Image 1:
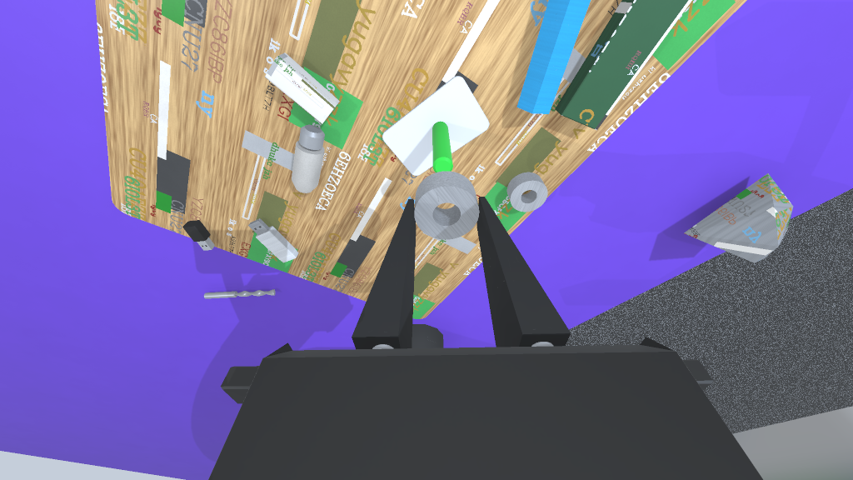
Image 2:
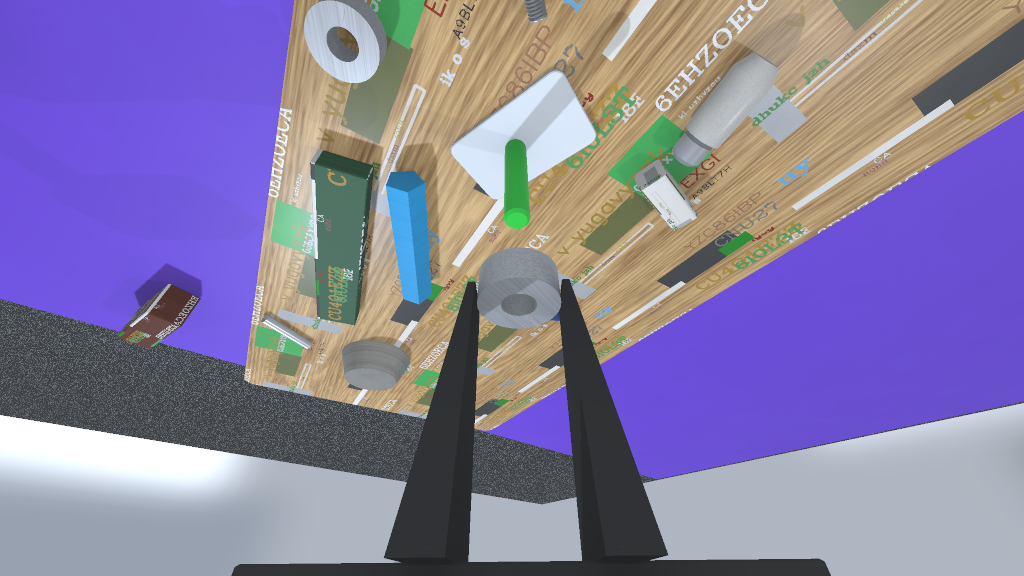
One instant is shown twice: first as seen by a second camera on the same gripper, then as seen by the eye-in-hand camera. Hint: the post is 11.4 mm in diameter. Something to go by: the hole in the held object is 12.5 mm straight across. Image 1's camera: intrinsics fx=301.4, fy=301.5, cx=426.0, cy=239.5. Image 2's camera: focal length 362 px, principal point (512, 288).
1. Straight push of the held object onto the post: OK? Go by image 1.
Yes. It's lined up and straight, so push it straight on.
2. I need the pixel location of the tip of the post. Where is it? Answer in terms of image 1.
(443, 167)
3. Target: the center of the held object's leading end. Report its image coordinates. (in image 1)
(445, 198)
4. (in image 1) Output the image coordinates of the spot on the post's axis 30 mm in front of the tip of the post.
(445, 196)
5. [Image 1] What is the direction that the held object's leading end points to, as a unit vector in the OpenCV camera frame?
[0.01, -0.64, 0.77]
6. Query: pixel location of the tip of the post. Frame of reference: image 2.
(517, 220)
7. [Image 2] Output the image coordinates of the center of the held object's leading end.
(518, 275)
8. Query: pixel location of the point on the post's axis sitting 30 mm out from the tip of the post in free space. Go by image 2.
(518, 272)
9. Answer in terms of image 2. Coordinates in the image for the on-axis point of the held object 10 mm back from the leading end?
(518, 296)
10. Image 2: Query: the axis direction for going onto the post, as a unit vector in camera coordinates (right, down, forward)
[-0.01, -0.76, 0.65]
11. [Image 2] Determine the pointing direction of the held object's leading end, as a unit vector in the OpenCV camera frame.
[-0.01, -0.77, 0.64]
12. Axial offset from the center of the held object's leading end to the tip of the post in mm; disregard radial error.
32 mm
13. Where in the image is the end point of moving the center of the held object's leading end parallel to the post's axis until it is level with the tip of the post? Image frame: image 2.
(517, 220)
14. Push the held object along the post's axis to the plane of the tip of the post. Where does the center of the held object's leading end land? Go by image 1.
(443, 167)
